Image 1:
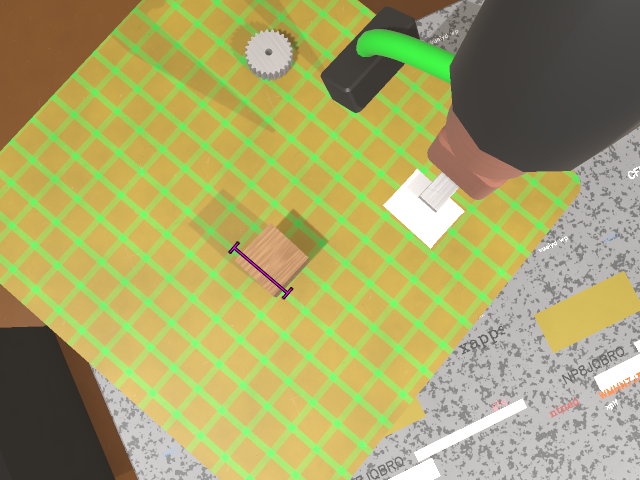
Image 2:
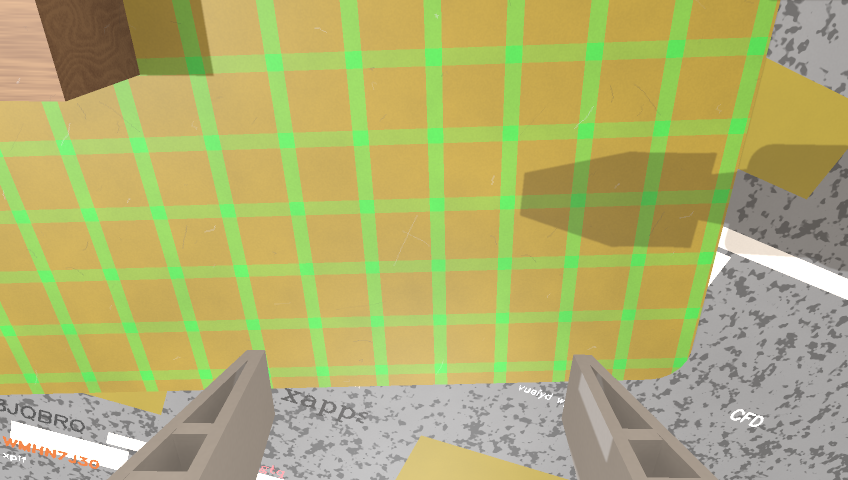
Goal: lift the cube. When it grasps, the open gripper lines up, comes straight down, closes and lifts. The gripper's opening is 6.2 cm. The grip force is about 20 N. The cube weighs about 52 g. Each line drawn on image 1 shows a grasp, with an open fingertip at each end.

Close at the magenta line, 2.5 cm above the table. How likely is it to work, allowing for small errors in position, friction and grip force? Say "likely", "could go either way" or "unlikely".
likely
